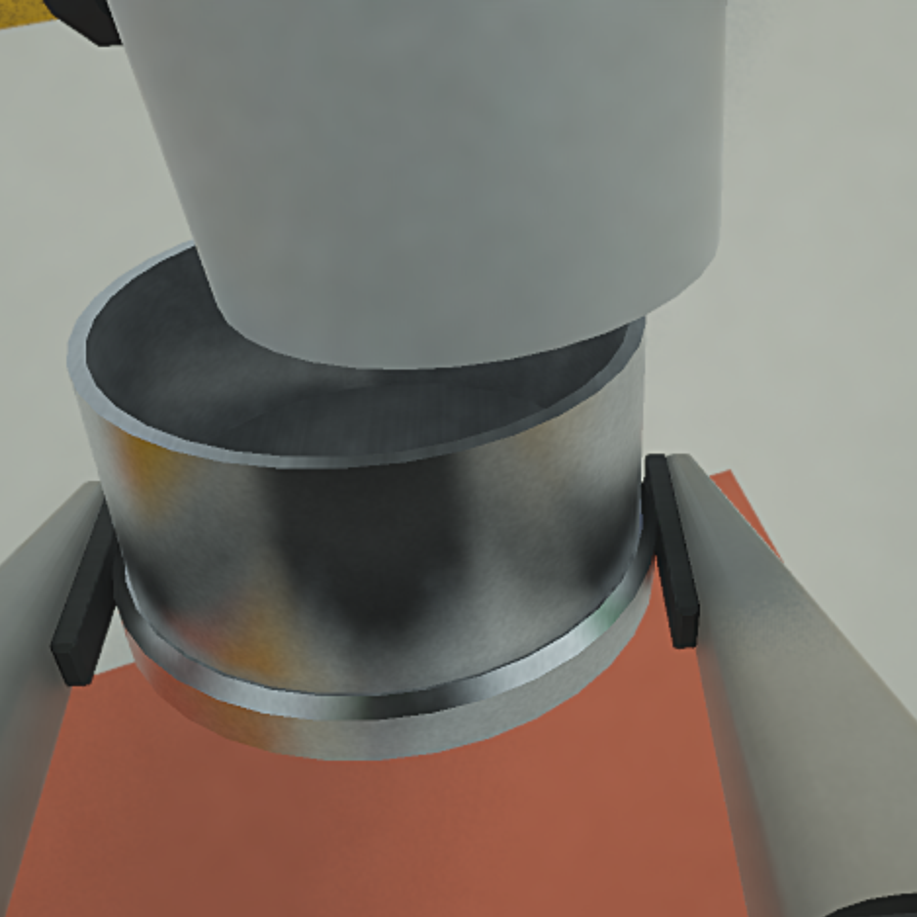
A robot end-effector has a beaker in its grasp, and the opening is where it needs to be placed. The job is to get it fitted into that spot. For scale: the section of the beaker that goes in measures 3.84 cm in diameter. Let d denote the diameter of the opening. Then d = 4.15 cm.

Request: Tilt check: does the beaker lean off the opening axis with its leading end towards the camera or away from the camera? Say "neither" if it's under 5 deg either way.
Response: neither

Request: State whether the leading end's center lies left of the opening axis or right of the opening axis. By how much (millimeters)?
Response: Right, 8.4 mm

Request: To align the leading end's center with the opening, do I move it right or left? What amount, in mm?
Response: Left, 8.4 mm

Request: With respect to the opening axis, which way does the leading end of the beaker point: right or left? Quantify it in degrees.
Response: Right, 5 deg

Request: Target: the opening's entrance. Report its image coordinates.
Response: (366, 309)

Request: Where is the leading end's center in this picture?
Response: (469, 244)

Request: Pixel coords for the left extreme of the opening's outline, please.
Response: (90, 327)

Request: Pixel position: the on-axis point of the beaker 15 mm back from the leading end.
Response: (437, 43)

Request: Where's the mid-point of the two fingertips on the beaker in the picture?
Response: (424, 5)

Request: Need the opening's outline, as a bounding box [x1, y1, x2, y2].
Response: [87, 208, 629, 456]

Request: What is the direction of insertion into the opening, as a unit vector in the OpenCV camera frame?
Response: [-0.01, 0.82, 0.57]

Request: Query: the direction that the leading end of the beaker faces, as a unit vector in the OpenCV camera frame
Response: [0.08, 0.82, 0.56]

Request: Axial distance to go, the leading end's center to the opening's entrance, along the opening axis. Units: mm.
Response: 5.1 mm

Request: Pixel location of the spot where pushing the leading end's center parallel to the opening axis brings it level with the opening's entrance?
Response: (473, 304)

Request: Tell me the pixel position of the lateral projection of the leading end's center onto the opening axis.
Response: (359, 249)

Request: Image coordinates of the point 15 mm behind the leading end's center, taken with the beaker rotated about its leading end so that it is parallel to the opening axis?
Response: (457, 43)
